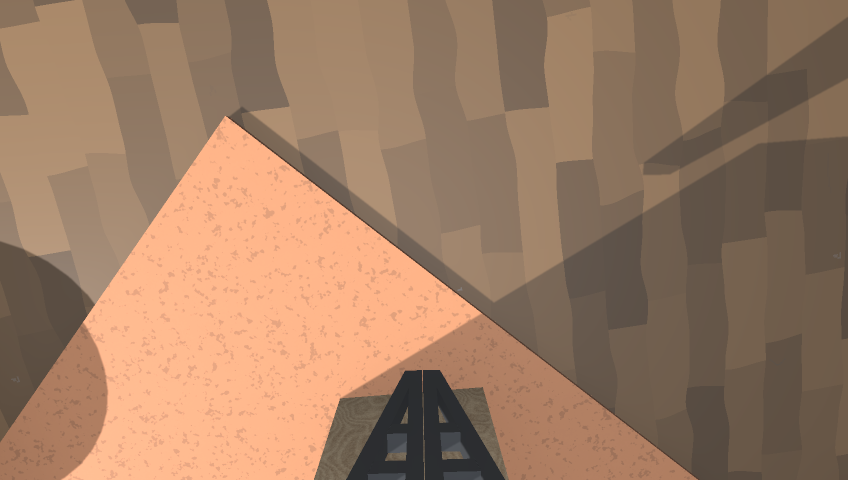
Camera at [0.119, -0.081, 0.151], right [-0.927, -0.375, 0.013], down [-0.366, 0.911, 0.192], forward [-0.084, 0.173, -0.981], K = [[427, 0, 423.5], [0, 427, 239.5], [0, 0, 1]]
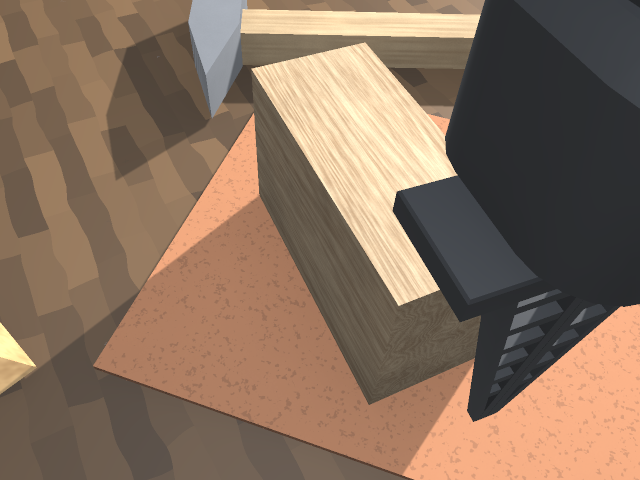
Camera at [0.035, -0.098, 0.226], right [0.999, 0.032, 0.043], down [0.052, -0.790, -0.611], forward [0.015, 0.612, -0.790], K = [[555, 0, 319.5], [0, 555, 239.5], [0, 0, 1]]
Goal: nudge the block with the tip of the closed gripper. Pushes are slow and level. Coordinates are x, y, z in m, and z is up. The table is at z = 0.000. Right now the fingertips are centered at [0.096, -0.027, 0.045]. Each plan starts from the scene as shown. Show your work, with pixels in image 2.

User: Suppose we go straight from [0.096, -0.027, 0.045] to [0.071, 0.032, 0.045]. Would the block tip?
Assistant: Center of mass: [367, 215]
Path: [482, 411] to [398, 265]
The push is 0.045 m up, and the edge of the base is 0.064 m past the center of mass.
Tipping takes table friction over about 1.4, and most tables have less.
Answer: No

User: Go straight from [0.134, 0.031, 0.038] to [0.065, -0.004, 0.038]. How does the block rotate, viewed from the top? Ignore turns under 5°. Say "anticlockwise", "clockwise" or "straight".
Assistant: Center of mass: [367, 215]
Path: [550, 284] to [386, 352]
Looking along the push, its line passes 0.061 m left of the center of mass.
Pushing on the left turns it clockwise.
Answer: clockwise

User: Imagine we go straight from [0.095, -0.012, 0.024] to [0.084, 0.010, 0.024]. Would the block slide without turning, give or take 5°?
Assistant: Center of mass: [367, 215]
Path: [459, 392] to [425, 338]
The line of the push goes through the center of mass.
That leaves almost no lever to turn it.
Answer: Yes.
